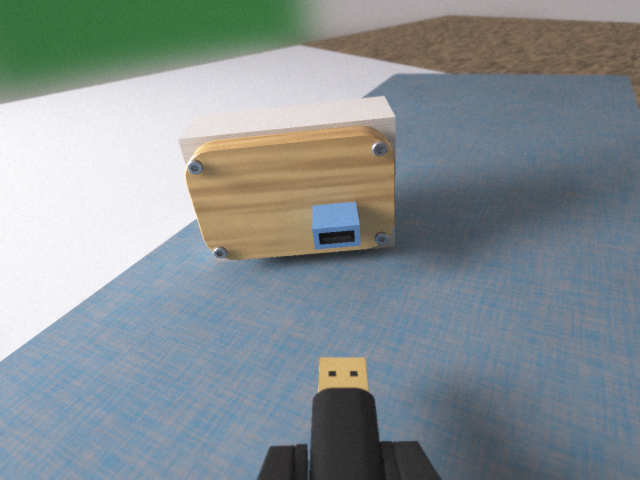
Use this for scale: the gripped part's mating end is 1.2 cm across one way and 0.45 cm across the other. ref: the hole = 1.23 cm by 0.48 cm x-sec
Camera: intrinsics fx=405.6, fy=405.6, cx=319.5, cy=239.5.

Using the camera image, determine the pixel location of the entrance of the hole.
(336, 237)
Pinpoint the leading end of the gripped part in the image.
(342, 362)
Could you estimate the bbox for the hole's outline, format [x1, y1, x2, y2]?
[318, 230, 355, 244]
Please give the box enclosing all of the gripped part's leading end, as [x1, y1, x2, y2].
[319, 356, 365, 369]
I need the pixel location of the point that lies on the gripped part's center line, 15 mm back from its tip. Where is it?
(344, 412)
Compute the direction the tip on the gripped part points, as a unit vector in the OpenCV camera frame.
[0.02, -0.49, 0.87]
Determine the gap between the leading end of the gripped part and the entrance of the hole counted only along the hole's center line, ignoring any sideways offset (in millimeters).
45.9
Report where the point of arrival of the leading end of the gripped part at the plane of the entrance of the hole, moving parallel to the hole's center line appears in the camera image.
(335, 258)
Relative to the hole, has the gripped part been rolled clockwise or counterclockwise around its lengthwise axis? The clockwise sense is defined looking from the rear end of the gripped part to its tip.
Clockwise
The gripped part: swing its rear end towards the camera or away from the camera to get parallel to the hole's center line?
Away
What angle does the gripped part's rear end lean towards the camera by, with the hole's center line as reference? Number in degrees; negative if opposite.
5
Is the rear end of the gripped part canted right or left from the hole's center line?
Left
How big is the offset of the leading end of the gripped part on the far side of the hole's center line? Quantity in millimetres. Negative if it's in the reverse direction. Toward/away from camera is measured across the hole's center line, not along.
8.8
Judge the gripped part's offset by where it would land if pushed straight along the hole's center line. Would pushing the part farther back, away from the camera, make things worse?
Yes
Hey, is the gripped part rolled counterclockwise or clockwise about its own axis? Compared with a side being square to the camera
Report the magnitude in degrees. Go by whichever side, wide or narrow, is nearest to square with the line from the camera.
1° clockwise
